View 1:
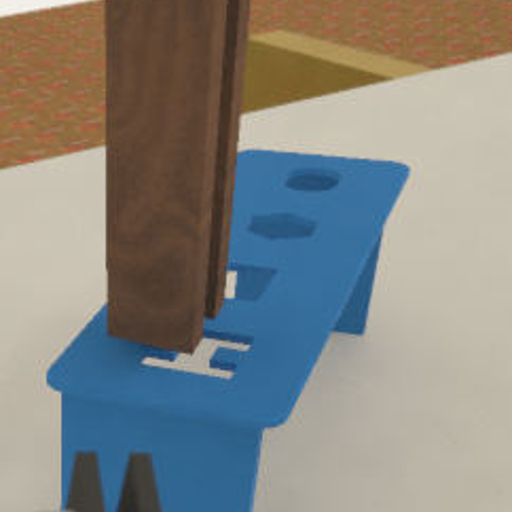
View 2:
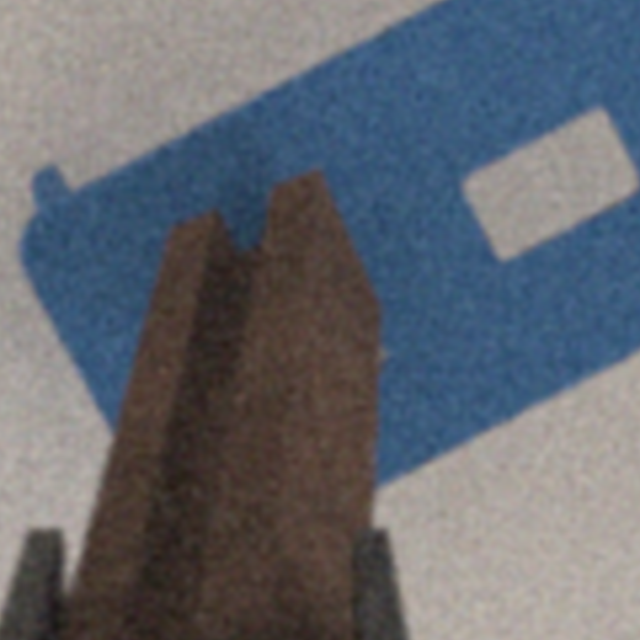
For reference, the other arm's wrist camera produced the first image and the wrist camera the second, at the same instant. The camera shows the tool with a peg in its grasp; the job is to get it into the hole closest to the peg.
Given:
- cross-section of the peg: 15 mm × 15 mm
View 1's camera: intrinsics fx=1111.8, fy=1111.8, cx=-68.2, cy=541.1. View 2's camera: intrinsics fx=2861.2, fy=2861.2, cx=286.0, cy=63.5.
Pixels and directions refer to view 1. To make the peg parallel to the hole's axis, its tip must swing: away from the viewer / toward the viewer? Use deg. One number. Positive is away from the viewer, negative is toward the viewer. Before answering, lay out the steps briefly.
If it were straight, the peg would be seen about 64° from end-on
It's seen about 54° from end-on
Its tail end leans 64 - 54 = 10° toward the viewer, so its tip points away from the viewer
Answer: -10

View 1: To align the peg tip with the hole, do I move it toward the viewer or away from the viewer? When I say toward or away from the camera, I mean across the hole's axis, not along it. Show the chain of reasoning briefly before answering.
View 1: tip at [165, 321], hole at [196, 349]
View 2: tip at [277, 266], hole at [280, 329]
Let g be the gap along the axis, d the offset away from view 1's camera, and s the offset to the right in view 1
s ≈ -5.4 mm
In view 1 it looks 4.5 mm out along the axis: 0.89 g + 0.45 d + 0.01 s = 4.5
In view 2 it looks 2.0 mm across the axis (right is positive): 0.94 d + 0.33 s = 2.0
Solving: g = 3.1 mm, d = 4.0 mm
Answer: toward

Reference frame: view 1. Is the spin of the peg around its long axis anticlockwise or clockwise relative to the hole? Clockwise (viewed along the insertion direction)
clockwise

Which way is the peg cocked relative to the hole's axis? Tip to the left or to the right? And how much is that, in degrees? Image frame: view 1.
right, 1°
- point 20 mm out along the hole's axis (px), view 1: [206, 234]
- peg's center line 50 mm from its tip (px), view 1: [178, 20]
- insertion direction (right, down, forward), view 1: [0.06, 0.80, 0.59]
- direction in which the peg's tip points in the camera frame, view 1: [0.12, 0.68, 0.72]
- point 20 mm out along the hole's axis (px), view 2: [303, 382]
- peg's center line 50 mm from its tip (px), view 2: [244, 475]
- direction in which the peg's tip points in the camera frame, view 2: [0.05, -0.25, 0.97]
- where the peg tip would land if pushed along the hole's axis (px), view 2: [273, 259]
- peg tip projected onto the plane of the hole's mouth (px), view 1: [164, 337]

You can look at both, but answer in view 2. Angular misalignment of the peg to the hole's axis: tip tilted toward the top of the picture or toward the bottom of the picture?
up

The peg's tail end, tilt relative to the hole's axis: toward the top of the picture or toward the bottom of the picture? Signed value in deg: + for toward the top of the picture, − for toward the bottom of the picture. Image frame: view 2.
-6
